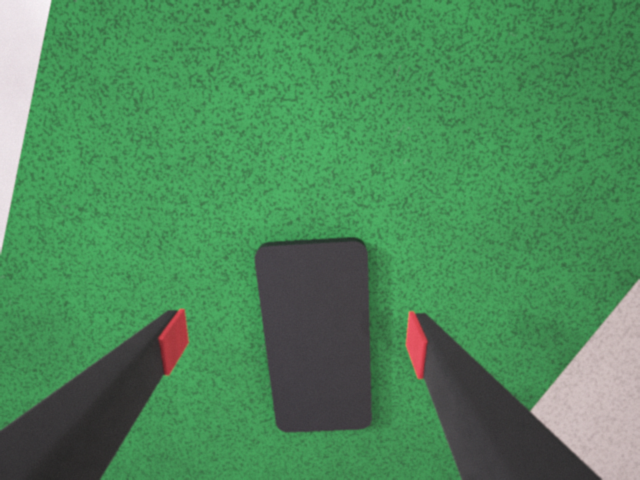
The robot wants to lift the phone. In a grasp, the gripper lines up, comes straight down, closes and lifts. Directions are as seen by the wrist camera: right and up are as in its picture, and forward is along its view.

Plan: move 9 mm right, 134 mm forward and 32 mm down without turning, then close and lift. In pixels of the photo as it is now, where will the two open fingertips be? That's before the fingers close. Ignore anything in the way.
(261, 326) and (376, 328)

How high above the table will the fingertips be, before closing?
3 mm

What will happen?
It's held firmly, and lifts cleanly.
